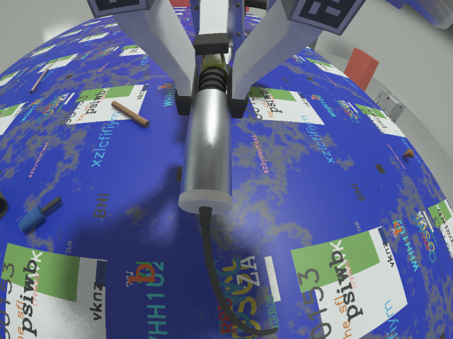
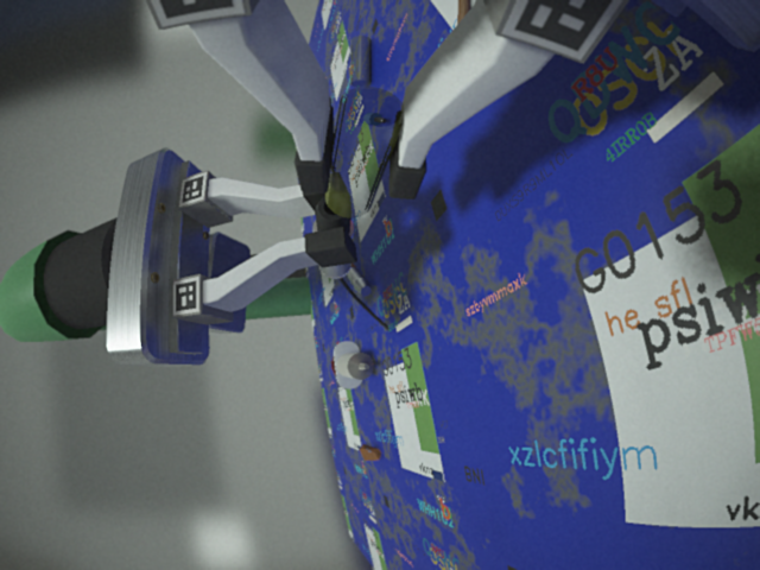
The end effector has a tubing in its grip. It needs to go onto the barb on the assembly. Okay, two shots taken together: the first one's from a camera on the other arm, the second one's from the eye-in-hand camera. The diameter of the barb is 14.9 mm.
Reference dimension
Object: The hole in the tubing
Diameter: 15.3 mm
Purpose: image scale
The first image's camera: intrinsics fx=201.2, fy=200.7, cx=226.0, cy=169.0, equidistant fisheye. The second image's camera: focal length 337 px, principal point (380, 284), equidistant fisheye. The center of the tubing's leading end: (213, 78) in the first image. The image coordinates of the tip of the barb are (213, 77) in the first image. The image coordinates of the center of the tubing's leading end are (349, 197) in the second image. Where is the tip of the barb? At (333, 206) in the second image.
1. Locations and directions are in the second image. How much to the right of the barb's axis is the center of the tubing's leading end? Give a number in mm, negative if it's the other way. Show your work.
Leading end at (349, 197), barb at (333, 206)
Gap along the axis ≈ 7.1 mm
Pushed straight on, it lands at (348, 206)
Its miss has a component of 15.6 px to the right
Scale that way ≈ 2.57 px/mm
Offset = 15.6 / 2.57 = 6.1 mm
Final answer: 6.1
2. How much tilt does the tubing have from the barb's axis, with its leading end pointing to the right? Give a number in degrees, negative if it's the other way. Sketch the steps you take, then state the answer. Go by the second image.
Leading end at (349, 197)
30 mm back along its center line: (363, 144)
If it were straight, that would be at (352, 149)
The difference has a component of 10.5 px to the right
At about 3.41 px/mm, that's 10.5 / 3.41 = 3.1 mm
Its rear end leans asin(3.1 / 30) = 6° that way, so its leading end points to the left
Final answer: -6
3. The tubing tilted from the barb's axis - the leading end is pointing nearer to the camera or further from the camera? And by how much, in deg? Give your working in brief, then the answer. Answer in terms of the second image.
Leading end at (349, 197)
30 mm back along its center line: (363, 144)
If it were straight, that would be at (352, 149)
The difference has a component of 6.2 px further from the camera
At about 2.64 px/mm, that's 6.2 / 2.64 = 2.3 mm
Its rear end leans asin(2.3 / 30) = 4° that way, so its leading end points nearer to the camera
Final answer: nearer, 4°
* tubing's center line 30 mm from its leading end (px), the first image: (212, 58)
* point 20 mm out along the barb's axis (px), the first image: (214, 59)
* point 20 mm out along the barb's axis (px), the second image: (332, 179)
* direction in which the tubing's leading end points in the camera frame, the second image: [-0.21, 0.31, 0.92]
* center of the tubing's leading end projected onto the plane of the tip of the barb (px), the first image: (213, 85)
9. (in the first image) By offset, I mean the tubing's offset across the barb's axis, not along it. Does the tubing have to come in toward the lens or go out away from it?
in
